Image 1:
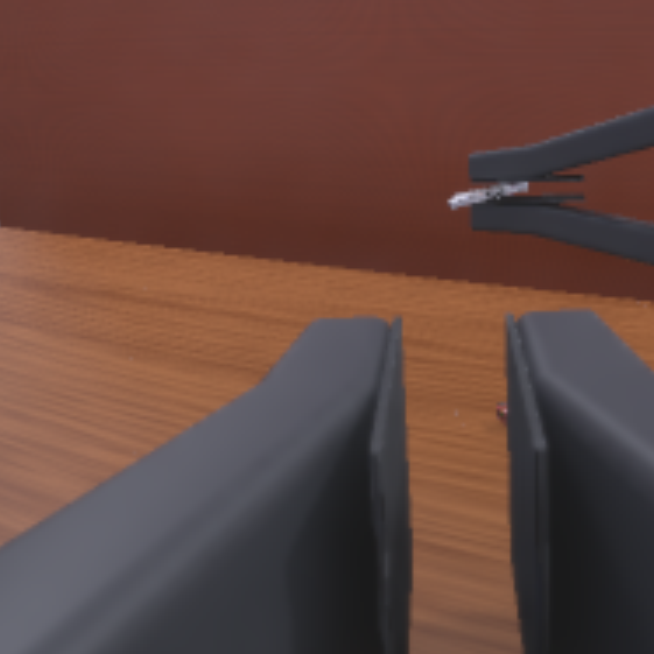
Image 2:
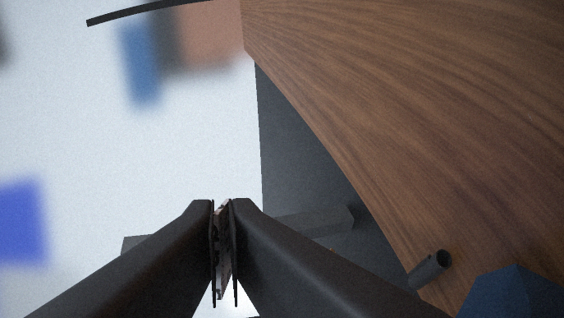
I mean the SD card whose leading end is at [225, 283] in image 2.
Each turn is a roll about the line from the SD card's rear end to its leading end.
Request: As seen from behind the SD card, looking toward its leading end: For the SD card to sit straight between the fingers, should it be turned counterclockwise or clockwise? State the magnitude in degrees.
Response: 13° counterclockwise
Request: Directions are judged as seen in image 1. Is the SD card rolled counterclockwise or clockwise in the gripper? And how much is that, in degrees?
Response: 13° counterclockwise
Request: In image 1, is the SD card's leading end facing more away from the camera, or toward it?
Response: toward
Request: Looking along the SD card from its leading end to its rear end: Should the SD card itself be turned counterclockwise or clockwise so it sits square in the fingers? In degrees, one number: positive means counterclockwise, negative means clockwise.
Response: -13
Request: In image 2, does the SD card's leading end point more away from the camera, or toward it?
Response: away
